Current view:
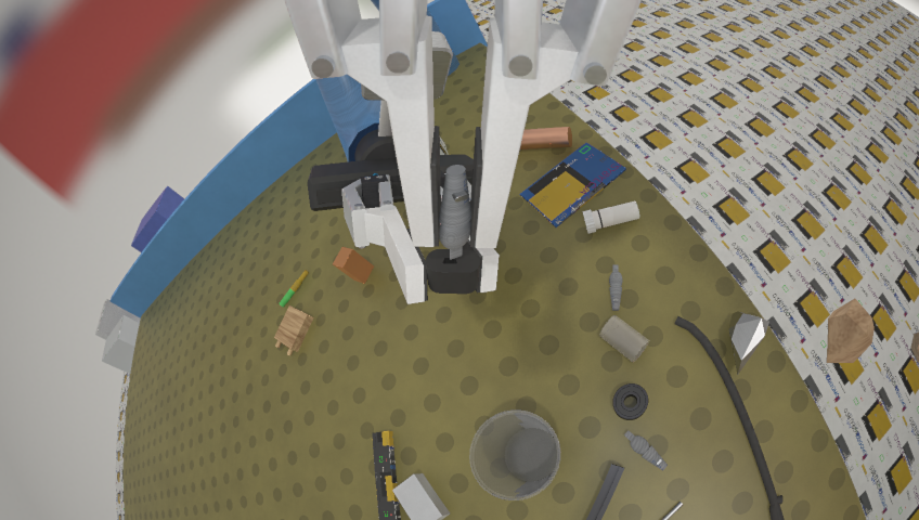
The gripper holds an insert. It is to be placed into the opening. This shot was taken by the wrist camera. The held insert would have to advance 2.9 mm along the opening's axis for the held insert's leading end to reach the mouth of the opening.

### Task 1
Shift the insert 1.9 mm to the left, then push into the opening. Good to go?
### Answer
Not yet. Roll the insert 25° clockwise, as seen from its tail end. Then make that move, and guide it straight in.
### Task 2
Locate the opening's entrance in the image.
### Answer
x=449, y=260
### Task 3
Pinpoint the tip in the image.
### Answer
x=455, y=255
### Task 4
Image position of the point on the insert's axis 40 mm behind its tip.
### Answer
x=455, y=170
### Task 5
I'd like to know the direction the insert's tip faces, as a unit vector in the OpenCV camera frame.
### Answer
[-0.01, 0.57, 0.82]
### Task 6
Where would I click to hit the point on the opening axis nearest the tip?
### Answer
x=449, y=256
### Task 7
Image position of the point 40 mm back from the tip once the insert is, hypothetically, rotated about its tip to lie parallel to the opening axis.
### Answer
x=456, y=172
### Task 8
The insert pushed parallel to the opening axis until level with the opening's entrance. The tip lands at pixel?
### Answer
x=455, y=260
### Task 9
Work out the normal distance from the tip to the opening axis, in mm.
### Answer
1.9 mm
